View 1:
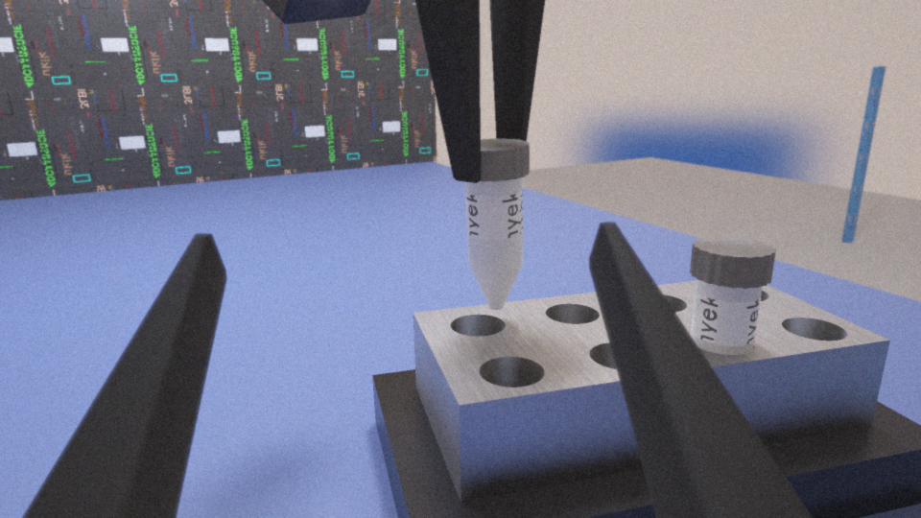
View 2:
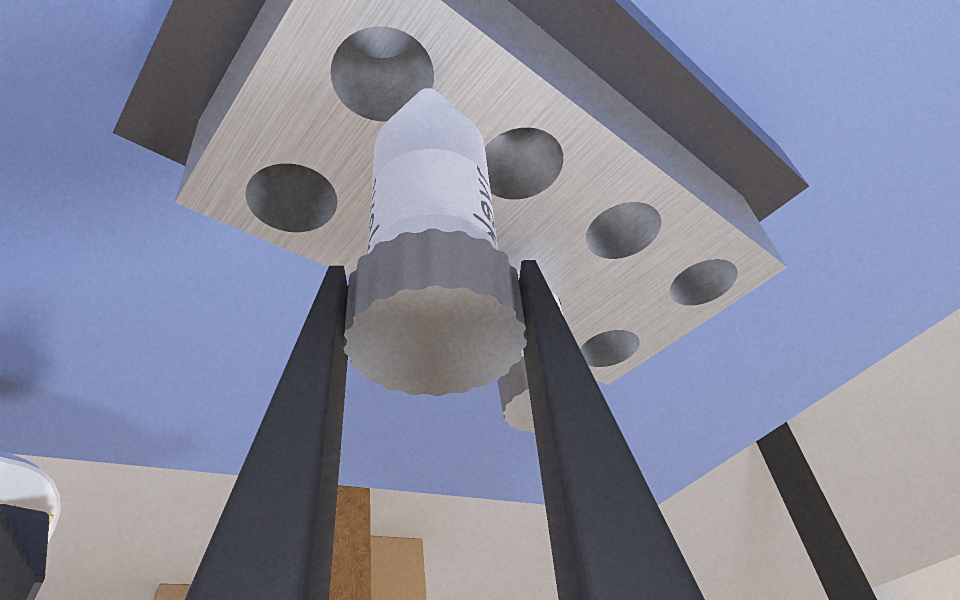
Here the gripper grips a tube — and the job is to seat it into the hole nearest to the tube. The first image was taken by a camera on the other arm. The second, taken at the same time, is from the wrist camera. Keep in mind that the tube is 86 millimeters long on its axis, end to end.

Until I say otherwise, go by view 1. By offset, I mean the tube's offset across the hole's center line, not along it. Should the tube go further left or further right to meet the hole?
left

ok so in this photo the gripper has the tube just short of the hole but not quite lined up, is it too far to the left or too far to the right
too far to the right

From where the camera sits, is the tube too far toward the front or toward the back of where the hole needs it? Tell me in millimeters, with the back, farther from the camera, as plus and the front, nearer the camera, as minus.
+7.9 mm

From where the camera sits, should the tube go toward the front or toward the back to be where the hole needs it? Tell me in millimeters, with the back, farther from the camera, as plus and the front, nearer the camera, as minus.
-7.9 mm

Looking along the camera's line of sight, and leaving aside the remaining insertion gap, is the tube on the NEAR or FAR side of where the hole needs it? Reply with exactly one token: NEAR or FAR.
FAR

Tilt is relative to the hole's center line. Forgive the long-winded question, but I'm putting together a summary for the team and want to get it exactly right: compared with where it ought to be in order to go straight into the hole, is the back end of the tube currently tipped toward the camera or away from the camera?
Toward

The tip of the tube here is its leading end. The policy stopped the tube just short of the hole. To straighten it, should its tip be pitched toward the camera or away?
Its tip should be pitched toward the camera.
